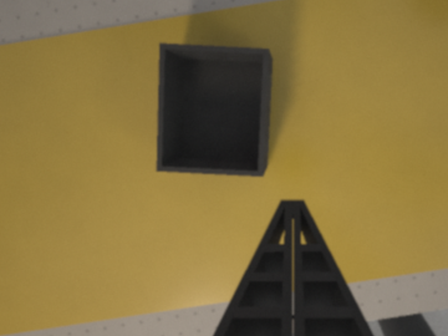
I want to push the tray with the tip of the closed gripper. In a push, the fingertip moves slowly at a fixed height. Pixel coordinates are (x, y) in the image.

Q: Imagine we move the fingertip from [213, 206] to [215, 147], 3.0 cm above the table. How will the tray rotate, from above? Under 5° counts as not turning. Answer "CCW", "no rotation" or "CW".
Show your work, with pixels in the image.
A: In the image, it goes mostly up.
The center of mass is at [220, 110].
The push's line passes through the center of mass.
Pushing up, through the center of mass, slides it with almost no turn.
Answer: no rotation
